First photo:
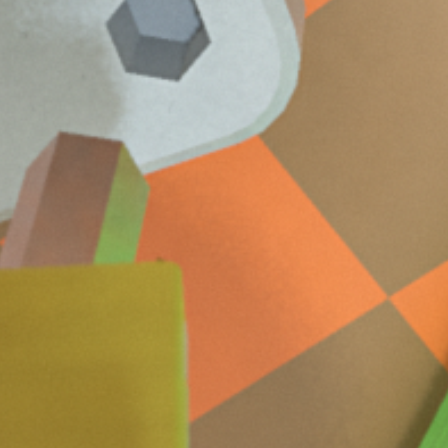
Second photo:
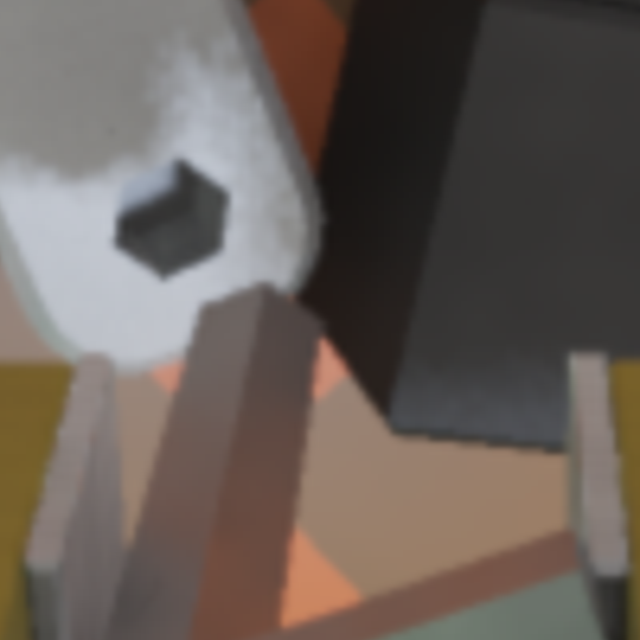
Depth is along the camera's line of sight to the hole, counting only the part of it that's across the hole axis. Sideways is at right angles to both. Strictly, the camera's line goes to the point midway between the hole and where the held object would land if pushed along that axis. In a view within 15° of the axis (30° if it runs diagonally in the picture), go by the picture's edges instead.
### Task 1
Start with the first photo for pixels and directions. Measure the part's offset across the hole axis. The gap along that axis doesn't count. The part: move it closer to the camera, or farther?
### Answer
Closer
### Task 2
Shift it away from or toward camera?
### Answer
Toward
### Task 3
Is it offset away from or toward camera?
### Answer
Away
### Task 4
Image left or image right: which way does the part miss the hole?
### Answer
Image left
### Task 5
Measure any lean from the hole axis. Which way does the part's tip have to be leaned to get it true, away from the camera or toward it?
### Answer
Away
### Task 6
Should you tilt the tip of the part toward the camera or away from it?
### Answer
away
